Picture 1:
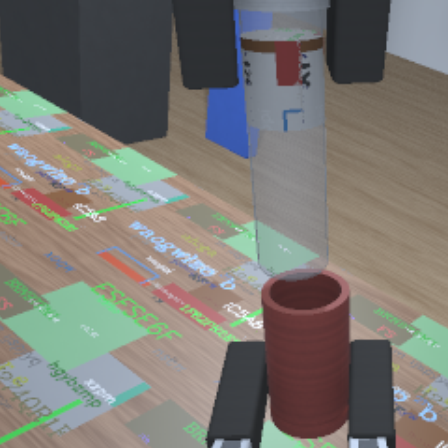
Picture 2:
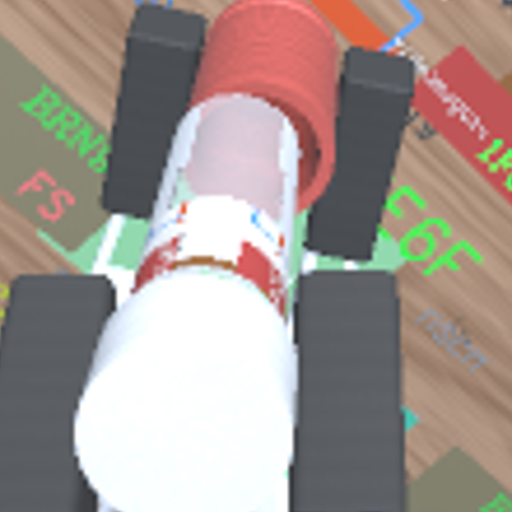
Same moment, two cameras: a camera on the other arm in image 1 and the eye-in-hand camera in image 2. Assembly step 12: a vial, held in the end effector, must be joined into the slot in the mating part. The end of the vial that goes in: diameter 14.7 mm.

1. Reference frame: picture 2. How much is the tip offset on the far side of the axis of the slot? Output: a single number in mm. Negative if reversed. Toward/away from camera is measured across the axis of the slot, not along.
-2.2

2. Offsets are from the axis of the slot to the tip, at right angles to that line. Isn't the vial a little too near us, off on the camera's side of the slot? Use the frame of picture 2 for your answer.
Yes

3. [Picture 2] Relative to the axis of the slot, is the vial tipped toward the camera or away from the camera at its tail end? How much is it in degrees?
Toward, 2°

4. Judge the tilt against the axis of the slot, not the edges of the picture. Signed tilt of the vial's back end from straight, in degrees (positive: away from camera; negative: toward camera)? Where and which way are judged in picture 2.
-2°
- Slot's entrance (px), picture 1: (305, 290)
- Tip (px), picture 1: (293, 265)
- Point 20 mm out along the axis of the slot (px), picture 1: (301, 203)
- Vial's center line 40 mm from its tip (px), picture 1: (283, 72)
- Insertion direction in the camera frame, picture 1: [-0.01, 0.87, 0.49]
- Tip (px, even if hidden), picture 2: (236, 150)
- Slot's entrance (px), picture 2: (256, 154)
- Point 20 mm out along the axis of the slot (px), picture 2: (245, 228)
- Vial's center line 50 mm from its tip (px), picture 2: (198, 358)
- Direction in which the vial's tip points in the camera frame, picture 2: [-0.01, -0.31, 0.95]
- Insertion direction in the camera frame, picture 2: [-0.01, -0.35, 0.94]
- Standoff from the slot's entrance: 4.8 mm
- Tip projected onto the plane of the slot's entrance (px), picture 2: (239, 134)
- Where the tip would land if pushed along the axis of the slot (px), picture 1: (294, 284)

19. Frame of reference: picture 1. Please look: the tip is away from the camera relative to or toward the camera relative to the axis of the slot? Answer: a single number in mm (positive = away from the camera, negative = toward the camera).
2.4

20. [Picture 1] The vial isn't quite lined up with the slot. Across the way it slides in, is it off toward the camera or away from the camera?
away
